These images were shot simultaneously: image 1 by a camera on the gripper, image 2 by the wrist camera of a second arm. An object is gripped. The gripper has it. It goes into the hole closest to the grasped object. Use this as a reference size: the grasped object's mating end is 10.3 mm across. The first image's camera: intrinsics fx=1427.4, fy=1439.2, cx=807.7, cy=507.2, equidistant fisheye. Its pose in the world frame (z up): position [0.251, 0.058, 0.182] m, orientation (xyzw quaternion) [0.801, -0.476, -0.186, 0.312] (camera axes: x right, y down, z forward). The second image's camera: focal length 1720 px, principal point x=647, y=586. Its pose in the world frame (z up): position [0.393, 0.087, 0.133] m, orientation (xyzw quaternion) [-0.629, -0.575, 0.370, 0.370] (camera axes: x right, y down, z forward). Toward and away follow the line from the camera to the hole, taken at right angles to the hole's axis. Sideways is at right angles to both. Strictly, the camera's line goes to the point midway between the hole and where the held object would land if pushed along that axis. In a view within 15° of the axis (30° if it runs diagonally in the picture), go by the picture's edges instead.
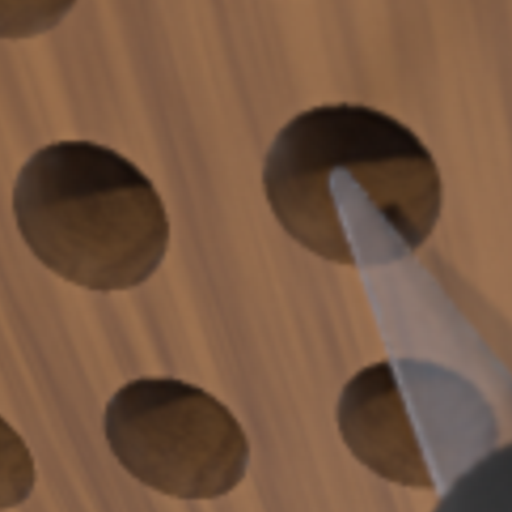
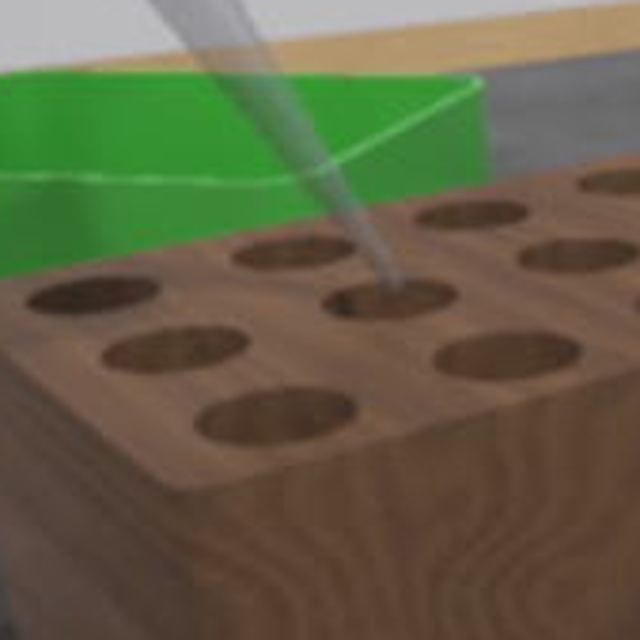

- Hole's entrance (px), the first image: x=351, y=187
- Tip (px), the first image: x=339, y=178
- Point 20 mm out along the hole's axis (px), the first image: x=292, y=307
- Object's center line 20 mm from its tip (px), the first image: x=393, y=276
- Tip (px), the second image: x=397, y=286
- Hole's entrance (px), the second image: x=390, y=299
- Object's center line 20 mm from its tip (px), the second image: x=310, y=163
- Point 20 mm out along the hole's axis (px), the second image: x=373, y=145
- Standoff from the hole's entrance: 2.2 mm
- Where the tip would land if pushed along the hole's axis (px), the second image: x=398, y=303
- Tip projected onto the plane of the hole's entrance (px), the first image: x=345, y=167
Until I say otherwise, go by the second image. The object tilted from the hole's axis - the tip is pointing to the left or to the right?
Right
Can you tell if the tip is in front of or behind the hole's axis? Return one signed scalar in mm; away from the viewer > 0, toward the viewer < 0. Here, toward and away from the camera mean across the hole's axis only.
-2.0
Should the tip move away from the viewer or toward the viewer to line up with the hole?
Away
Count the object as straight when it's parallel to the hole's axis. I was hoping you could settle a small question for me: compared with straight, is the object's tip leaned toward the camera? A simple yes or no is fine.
No
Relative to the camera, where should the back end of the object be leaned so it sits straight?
Away from the camera
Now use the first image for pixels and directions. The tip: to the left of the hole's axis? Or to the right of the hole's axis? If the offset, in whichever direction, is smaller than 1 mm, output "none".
Left
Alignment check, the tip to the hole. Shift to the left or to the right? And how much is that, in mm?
1.4 mm right
